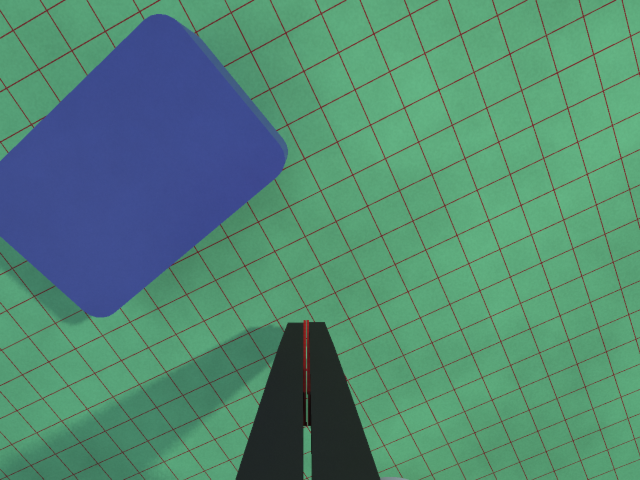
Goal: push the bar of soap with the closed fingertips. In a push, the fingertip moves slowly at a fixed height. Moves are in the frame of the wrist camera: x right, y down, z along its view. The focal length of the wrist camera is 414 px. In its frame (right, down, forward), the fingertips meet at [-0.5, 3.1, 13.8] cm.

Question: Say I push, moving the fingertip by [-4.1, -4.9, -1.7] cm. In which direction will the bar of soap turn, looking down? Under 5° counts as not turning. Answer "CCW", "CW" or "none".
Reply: CCW

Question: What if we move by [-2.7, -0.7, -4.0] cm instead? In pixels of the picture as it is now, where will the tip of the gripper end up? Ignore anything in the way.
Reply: [186, 342]
